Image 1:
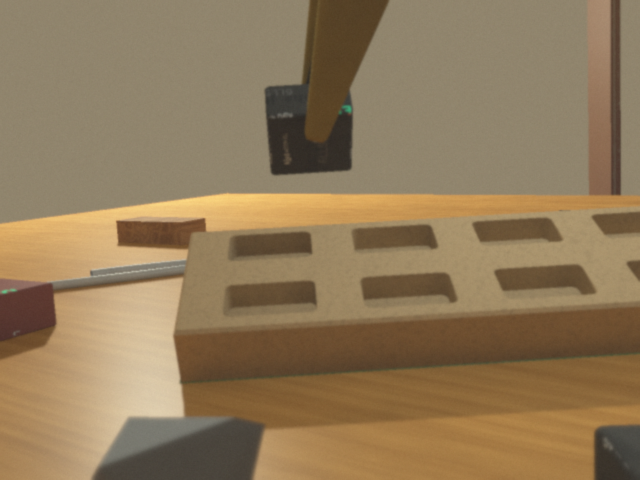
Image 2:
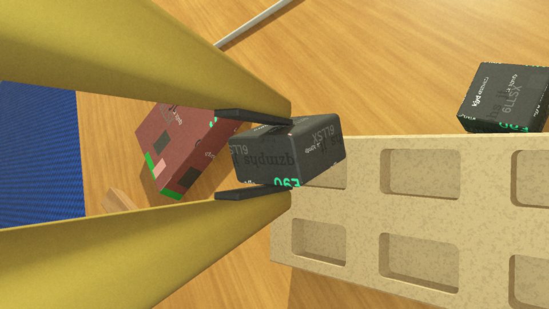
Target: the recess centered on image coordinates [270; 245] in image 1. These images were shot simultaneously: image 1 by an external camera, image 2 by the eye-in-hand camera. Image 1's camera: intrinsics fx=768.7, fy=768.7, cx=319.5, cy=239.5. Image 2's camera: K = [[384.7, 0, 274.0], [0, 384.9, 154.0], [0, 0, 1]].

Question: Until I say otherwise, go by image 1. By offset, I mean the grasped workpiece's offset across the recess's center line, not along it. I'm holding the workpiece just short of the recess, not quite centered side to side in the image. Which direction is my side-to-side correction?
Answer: Leftward.
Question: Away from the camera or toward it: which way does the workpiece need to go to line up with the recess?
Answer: toward
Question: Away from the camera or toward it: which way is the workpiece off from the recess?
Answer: away
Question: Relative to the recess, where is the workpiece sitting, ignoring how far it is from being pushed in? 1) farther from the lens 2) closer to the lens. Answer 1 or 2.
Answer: 1
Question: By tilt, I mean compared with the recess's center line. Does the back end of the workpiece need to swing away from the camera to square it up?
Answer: Yes
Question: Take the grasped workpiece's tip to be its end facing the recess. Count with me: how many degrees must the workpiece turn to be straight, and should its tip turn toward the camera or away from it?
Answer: 18 degrees, toward the camera.
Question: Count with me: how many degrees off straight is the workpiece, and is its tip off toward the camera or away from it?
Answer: 18 degrees, away from the camera.
